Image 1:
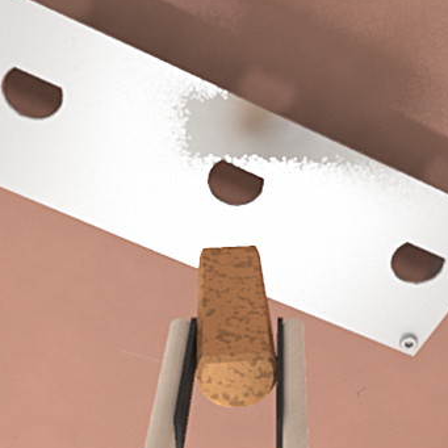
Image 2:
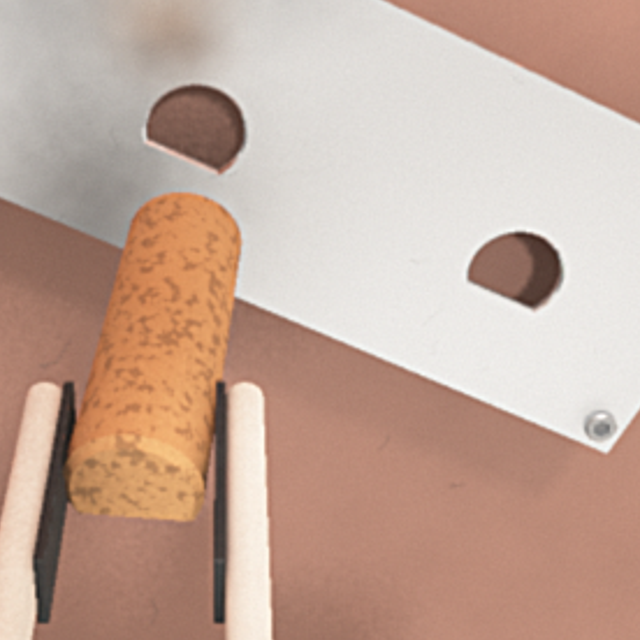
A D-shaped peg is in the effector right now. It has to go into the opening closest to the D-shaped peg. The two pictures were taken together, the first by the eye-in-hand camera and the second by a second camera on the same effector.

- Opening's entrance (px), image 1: (235, 182)
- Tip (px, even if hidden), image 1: (229, 259)
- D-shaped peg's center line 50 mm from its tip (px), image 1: (236, 365)
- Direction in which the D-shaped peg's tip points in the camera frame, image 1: [-0.10, -0.37, 0.92]
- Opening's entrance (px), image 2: (195, 132)
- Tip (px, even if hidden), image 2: (186, 235)
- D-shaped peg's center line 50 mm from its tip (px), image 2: (137, 468)
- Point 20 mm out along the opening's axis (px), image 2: (196, 178)
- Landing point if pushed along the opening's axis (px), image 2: (186, 129)
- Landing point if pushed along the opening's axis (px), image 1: (241, 184)

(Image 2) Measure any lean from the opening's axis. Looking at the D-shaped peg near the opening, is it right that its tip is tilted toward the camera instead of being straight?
Yes

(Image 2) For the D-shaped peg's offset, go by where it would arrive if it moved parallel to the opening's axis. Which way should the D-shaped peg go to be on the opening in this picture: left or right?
right

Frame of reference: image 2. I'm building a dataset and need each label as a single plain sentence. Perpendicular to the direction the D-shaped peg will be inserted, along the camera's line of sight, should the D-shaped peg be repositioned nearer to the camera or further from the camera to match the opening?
It should be repositioned further from the camera.

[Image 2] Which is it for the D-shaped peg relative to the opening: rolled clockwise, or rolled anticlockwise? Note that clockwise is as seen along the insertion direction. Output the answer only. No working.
Anticlockwise

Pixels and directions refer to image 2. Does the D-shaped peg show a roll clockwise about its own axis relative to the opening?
No

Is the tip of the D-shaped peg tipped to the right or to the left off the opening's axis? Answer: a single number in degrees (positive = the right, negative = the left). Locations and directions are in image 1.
-6

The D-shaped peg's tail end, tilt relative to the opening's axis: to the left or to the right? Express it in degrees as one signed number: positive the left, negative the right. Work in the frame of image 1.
-6
